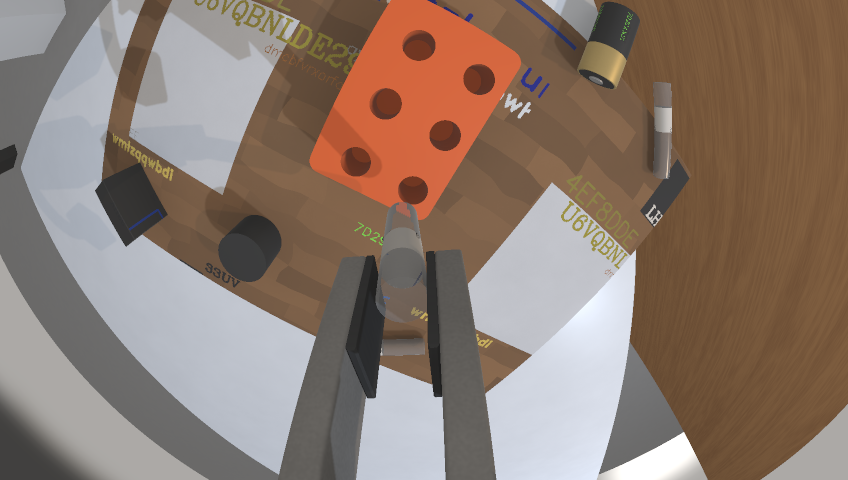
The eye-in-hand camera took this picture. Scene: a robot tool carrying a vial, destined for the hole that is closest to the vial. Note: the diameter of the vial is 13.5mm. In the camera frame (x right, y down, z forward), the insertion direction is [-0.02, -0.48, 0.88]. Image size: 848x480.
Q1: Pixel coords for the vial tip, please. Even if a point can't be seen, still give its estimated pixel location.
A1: (402, 215)
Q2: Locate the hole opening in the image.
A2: (412, 190)
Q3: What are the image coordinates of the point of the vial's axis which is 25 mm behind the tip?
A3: (402, 235)
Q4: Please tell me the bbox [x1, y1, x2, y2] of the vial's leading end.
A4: [388, 202, 415, 228]
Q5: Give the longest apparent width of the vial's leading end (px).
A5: 27
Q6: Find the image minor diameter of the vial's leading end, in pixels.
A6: 26
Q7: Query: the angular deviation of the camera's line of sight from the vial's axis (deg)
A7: 17.4
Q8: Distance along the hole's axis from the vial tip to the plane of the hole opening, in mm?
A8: 22 mm
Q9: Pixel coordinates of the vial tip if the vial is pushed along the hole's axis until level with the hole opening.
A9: (403, 199)
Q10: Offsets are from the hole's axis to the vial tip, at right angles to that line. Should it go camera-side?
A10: Yes.
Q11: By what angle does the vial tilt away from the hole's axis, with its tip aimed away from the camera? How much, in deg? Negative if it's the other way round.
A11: 5.6
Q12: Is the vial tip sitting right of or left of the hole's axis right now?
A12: left
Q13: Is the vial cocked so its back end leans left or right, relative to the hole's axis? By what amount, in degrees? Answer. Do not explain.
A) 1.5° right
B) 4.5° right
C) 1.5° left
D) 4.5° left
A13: A
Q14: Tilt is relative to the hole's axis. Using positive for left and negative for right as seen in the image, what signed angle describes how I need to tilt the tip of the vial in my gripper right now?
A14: -1.5°
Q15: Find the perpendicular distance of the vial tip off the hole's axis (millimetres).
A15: 7
